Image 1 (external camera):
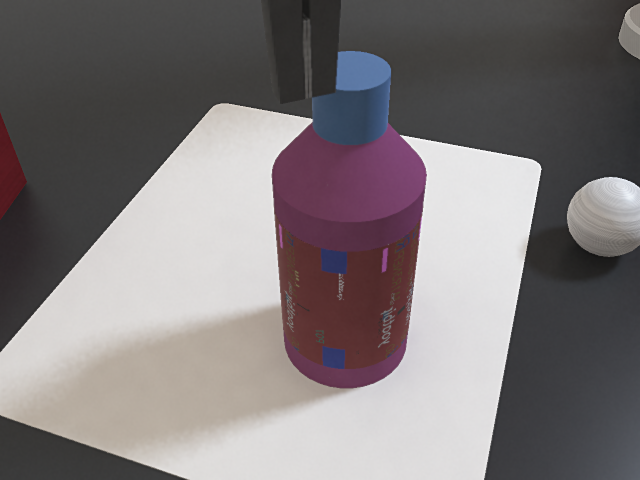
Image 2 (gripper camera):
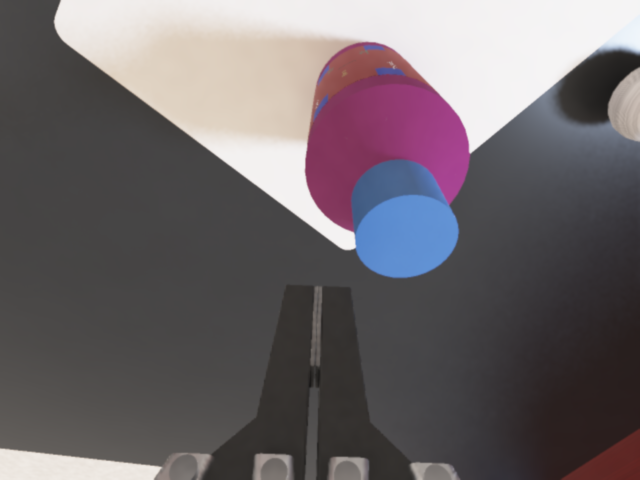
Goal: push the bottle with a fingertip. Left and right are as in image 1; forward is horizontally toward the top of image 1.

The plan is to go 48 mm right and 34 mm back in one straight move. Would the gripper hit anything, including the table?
No
